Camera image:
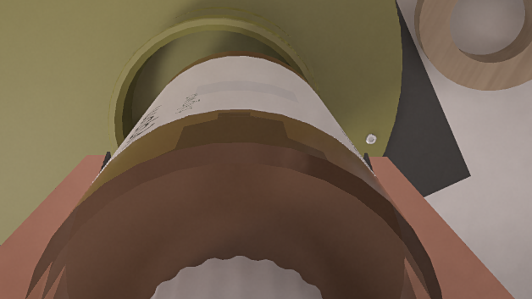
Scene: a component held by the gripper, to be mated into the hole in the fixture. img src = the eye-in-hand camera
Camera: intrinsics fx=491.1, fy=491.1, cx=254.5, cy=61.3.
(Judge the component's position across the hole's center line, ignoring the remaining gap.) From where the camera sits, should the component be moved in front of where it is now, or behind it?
in front
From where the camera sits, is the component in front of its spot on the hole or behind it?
behind
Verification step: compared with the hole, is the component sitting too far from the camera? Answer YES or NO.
YES
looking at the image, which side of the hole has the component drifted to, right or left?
right
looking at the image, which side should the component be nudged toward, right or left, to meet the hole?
left
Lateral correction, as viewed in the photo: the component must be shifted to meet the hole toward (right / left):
Left
